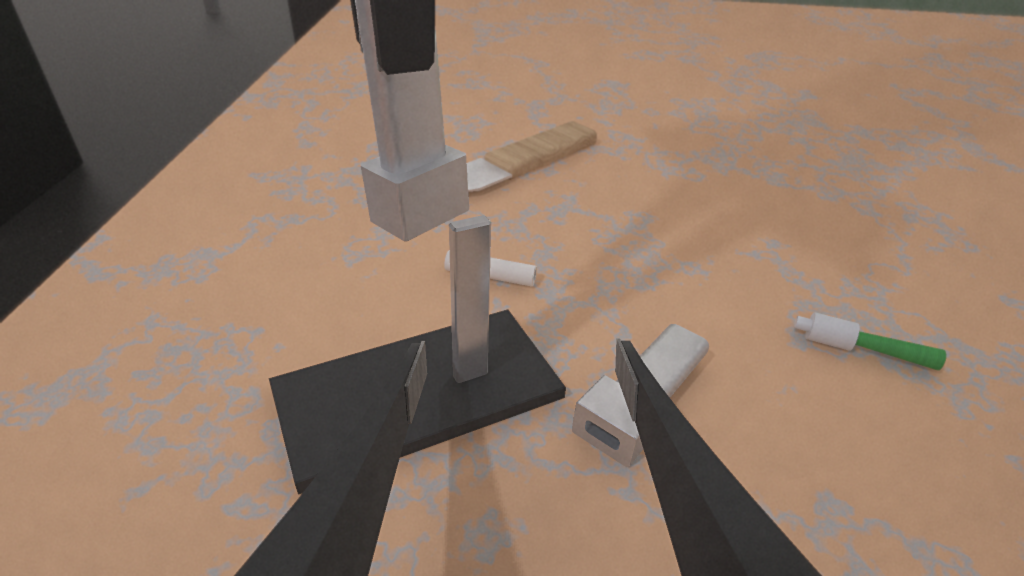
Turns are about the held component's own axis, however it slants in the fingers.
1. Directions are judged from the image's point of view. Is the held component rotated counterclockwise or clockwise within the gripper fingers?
counterclockwise
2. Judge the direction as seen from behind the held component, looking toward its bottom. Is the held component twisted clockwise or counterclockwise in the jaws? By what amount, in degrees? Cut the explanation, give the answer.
19.9° counterclockwise
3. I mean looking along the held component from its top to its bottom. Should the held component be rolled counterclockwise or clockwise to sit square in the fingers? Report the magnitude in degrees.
19.9° clockwise
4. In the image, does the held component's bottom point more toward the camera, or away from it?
away
